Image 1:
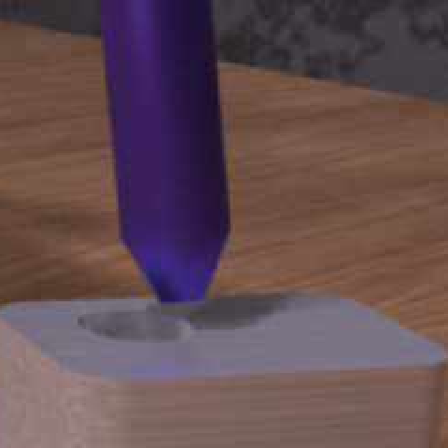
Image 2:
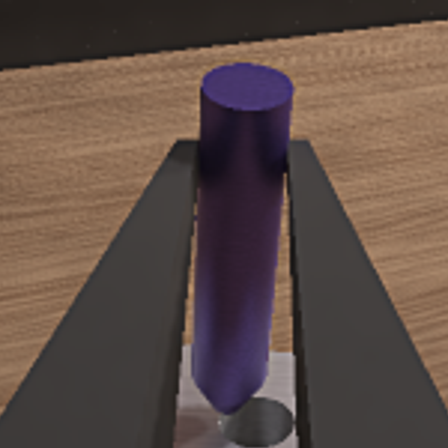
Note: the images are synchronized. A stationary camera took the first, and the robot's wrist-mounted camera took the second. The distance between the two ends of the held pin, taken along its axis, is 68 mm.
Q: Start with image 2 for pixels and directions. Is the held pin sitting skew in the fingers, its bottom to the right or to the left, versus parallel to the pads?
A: Left
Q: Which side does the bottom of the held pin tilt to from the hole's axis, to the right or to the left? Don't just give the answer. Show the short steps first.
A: Bottom at [226, 401]
50 mm back along its center line: [241, 184]
If it were straight, that would be at [223, 152]
The difference has a component of 18.1 px to the right
At about 6.14 px/mm, that's 18.1 / 6.14 = 2.9 mm
Its tail end leans asin(2.9 / 50) = 3° that way, so its bottom points to the left
Answer: Left
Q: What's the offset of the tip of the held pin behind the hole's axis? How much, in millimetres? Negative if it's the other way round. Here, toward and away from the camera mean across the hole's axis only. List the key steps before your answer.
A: Image 2: bottom at [226, 401], hole at [256, 421]
Image 1: bottom at [182, 299], hole at [135, 325]
Let g be the gap along the axis, d the offset away from image 2's camera, and s the offset to the right in image 2
s ≈ -5.5 mm
In image 2 it looks 3.5 mm out along the axis: 0.78 g + 0.63 d + 0.01 s = 3.5
In image 1 it looks 3.6 mm out along the axis: 0.97 g - 0.22 d - 0.14 s = 3.6
Solving: g = 3.3 mm, d = 1.6 mm
Answer: 1.6
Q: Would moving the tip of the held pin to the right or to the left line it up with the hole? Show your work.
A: Bottom at [226, 401], hole at [256, 421]
Gap along the axis ≈ 3.3 mm
Pushed straight in, it lands at [227, 416]
Its miss has a component of 29.6 px to the left
Scale that way ≈ 5.38 px/mm
Offset = 29.6 / 5.38 = 5.5 mm
Answer: Right
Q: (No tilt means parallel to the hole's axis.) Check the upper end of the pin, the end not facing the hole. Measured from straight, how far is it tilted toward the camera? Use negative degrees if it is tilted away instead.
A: 12°
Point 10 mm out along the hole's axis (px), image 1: [141, 246]
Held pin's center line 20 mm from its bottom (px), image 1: [167, 136]
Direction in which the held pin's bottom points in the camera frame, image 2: [-0.06, 0.87, 0.49]
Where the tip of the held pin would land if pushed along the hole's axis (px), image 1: [180, 325]
